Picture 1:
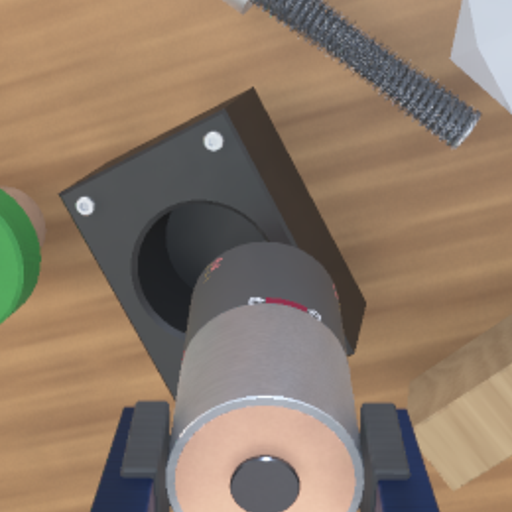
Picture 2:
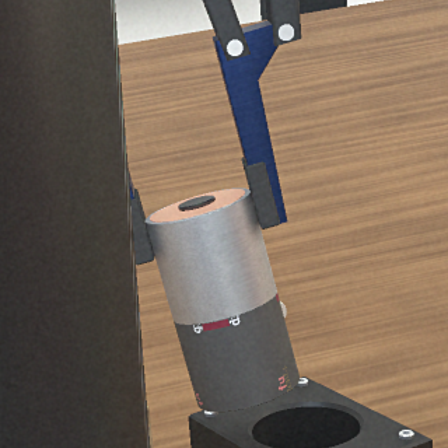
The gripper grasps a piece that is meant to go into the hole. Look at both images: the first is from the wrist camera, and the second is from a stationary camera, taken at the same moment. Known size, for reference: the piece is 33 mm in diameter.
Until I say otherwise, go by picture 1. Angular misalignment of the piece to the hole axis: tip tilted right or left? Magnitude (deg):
10.5° left
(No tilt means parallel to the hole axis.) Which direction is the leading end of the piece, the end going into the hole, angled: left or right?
left
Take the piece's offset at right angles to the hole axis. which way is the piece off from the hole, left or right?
right
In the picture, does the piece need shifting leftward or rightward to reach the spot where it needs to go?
It needs shifting leftward.
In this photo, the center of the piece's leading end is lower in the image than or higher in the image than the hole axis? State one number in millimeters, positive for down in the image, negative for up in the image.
+3
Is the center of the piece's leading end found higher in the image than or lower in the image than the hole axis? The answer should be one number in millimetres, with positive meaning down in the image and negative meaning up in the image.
+3
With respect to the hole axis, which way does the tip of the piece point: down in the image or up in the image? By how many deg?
6.5° up
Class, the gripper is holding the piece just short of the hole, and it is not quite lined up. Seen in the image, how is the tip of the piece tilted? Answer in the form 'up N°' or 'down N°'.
up 6.5°
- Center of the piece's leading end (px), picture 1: [265, 308]
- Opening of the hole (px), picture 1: [204, 274]
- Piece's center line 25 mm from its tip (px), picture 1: [265, 367]
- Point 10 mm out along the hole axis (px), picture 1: [193, 288]
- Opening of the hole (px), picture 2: [305, 425]
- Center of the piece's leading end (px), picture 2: [248, 391]
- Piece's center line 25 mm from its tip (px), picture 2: [228, 317]
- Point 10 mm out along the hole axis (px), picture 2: [304, 396]
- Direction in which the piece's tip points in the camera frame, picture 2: [0.28, 0.90, 0.32]
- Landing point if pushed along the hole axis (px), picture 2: [251, 427]
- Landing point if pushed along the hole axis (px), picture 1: [274, 289]
